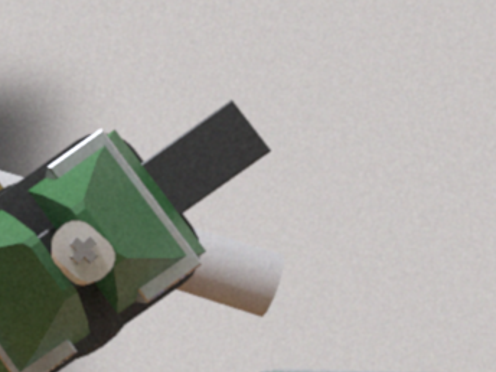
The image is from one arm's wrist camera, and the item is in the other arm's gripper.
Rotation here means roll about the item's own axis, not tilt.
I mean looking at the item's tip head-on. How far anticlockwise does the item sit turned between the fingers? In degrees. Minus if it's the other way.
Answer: 12
